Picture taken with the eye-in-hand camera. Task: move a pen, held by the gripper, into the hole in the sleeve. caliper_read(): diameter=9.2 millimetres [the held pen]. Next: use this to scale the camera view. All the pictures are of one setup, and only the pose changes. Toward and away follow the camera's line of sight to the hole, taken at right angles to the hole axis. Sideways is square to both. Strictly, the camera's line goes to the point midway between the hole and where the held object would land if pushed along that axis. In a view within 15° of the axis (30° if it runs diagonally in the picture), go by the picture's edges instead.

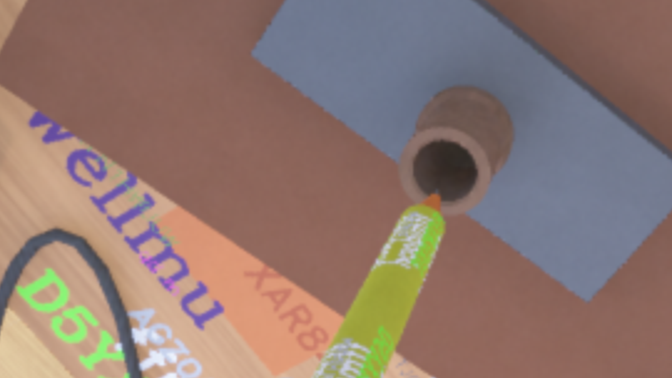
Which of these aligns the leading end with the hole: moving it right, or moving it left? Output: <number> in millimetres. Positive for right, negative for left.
-1.0

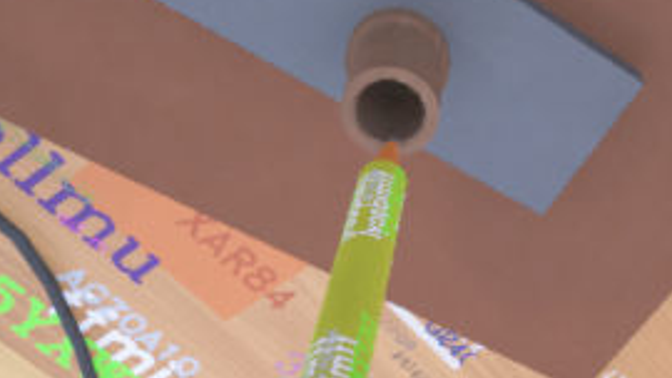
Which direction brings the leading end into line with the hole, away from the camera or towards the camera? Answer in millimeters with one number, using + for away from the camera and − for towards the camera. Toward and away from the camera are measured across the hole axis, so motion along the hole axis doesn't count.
-0.6
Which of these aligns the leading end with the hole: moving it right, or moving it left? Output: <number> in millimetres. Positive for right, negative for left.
-1.6

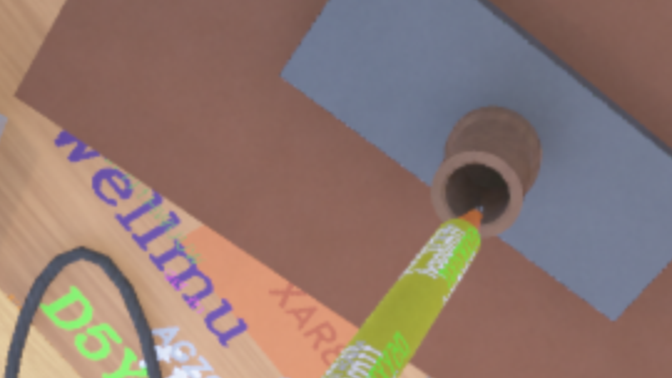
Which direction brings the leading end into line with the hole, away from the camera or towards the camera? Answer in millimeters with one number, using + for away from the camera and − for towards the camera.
2.1
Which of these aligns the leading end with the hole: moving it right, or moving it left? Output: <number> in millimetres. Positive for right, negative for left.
-1.9

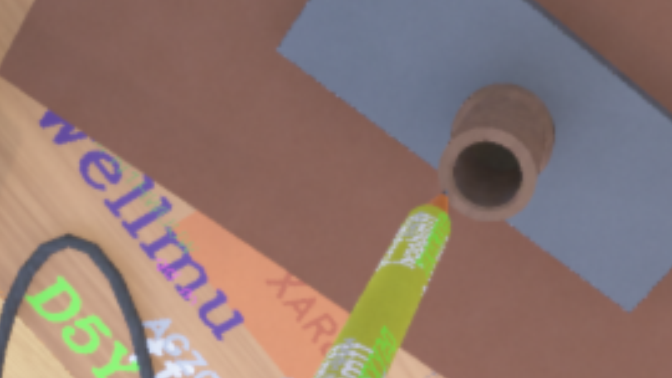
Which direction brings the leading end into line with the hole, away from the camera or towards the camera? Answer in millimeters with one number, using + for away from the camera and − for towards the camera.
-7.7
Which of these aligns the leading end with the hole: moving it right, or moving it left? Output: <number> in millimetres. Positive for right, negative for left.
6.7

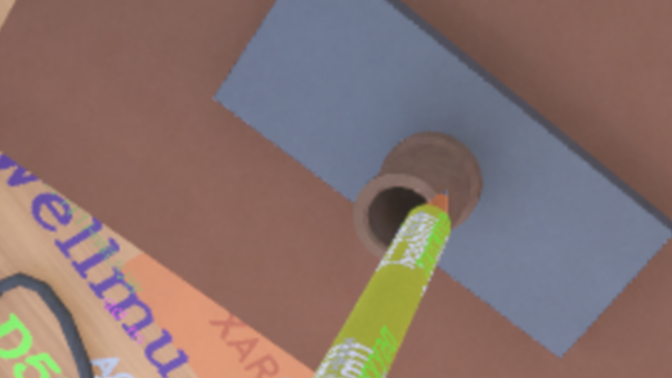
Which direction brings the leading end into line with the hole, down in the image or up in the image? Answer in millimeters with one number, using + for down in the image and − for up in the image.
7.0
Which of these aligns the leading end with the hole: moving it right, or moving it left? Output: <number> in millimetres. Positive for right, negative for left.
-11.1

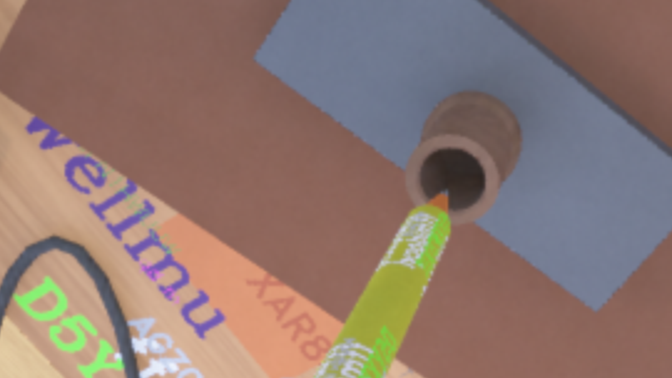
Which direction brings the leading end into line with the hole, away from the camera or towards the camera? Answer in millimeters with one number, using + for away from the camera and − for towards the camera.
0.0
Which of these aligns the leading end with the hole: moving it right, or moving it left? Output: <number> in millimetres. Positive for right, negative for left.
0.0
